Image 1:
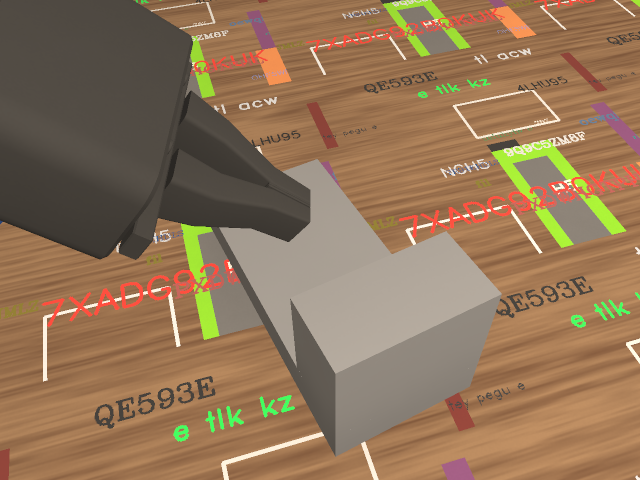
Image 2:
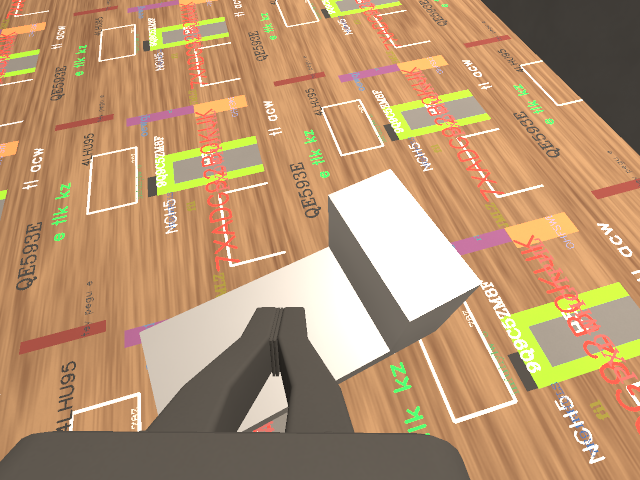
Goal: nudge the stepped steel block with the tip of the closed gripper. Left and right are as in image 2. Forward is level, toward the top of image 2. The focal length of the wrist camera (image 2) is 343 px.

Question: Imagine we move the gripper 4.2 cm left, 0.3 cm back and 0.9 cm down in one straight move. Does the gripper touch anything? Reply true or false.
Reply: false

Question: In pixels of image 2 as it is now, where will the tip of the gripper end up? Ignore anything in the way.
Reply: (173, 338)

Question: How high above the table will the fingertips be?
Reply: 4.3 cm

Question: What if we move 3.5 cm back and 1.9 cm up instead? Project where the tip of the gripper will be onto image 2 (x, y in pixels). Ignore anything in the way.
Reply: (264, 434)

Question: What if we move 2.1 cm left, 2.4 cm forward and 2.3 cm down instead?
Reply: (244, 286)

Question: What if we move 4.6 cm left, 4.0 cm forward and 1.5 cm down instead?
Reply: (191, 248)

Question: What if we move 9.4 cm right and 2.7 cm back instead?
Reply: (577, 406)

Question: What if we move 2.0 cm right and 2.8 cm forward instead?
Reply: (336, 253)

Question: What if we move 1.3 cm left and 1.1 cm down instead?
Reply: (252, 332)

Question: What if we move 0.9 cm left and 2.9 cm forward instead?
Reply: (263, 252)

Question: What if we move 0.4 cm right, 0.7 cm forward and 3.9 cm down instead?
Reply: (300, 332)
